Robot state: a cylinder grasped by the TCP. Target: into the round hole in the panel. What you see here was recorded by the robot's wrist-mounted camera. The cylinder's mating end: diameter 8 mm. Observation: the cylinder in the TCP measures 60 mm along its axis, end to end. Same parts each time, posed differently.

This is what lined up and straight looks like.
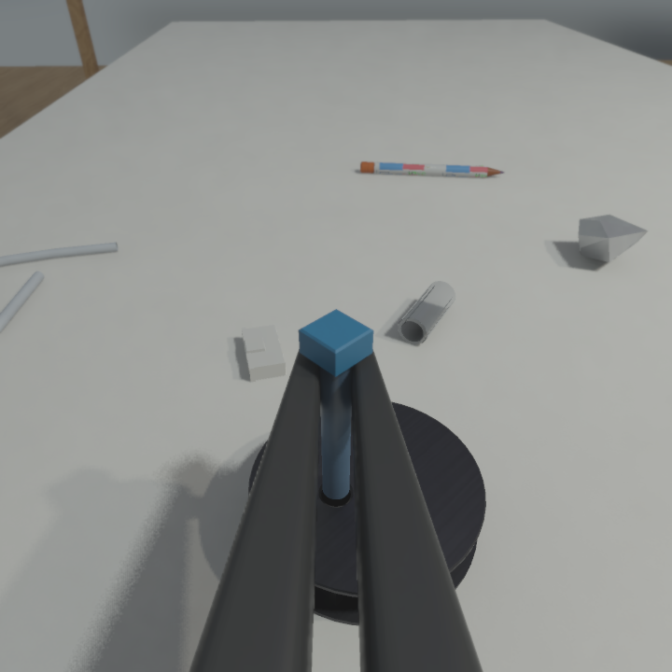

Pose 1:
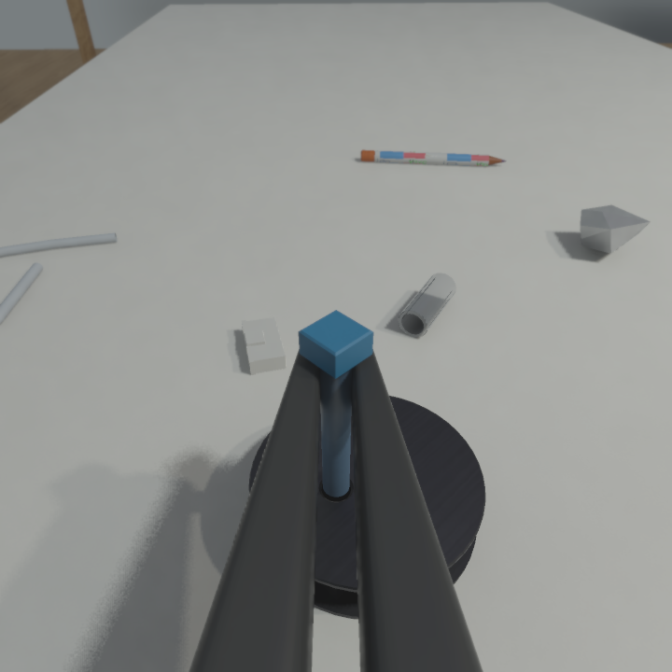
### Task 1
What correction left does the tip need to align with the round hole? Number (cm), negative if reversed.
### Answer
0.00
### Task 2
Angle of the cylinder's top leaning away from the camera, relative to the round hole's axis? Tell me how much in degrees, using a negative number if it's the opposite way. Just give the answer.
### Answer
0.0
